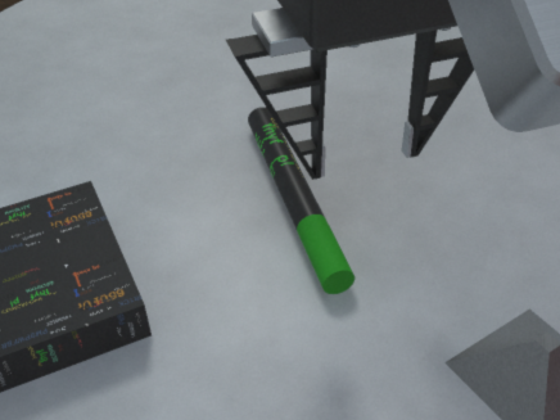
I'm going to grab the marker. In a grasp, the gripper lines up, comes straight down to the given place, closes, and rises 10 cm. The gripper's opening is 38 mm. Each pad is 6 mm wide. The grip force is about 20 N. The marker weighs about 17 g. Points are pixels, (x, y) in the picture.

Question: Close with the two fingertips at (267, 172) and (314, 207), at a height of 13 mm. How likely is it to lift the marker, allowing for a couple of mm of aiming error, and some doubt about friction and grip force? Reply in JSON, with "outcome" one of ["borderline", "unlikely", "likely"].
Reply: {"outcome": "unlikely"}
